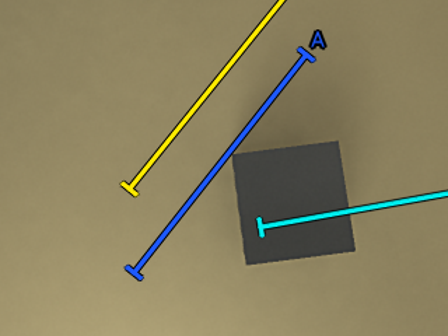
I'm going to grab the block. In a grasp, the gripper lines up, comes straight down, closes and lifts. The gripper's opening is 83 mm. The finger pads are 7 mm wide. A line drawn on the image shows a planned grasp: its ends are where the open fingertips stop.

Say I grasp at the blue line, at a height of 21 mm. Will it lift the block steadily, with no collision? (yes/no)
no
